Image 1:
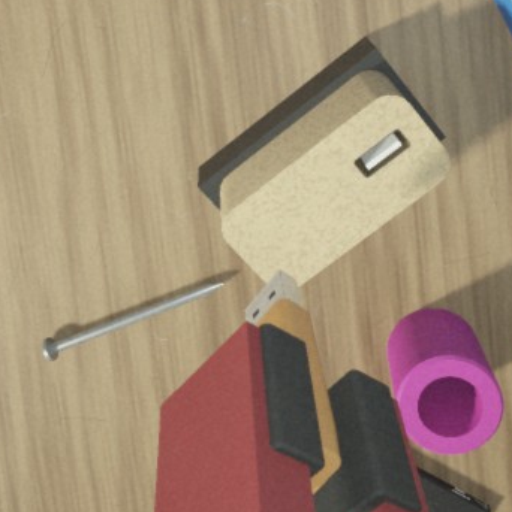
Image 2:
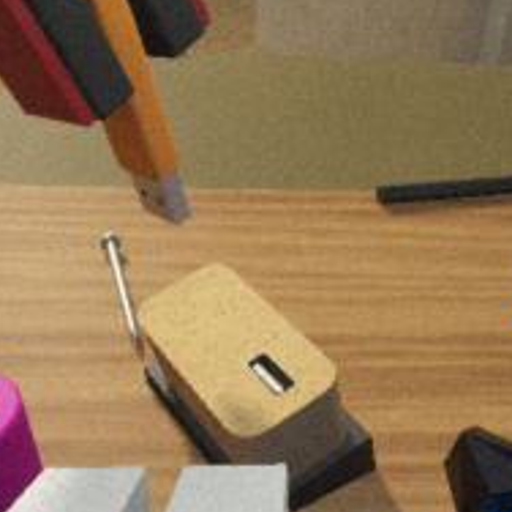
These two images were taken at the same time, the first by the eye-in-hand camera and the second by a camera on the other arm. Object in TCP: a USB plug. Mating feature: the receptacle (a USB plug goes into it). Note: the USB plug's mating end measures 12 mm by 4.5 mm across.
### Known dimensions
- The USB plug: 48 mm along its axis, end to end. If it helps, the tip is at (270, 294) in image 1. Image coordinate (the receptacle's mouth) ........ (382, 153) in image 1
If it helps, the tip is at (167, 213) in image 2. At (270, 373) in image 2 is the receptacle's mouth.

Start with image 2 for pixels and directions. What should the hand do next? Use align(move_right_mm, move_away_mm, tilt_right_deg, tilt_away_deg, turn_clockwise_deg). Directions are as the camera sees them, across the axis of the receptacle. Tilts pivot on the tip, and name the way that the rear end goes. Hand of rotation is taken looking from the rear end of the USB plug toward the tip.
align(10.0, -33.5, 0, 0, 13)
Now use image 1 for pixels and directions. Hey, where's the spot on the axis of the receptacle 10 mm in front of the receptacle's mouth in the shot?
(392, 170)
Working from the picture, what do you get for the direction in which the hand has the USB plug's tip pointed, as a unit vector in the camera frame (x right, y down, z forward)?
[-0.08, -0.32, 0.95]
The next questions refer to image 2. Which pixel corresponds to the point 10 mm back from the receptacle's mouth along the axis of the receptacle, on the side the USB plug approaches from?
(261, 342)
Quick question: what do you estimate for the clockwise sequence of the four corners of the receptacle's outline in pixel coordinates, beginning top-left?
(245, 363), (264, 351), (296, 383), (276, 397)
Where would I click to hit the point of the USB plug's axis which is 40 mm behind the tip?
(99, 29)
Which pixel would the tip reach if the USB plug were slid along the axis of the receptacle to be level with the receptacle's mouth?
(196, 291)
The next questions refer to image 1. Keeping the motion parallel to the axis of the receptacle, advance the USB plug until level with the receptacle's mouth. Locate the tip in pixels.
(262, 239)
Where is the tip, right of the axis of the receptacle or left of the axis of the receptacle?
left
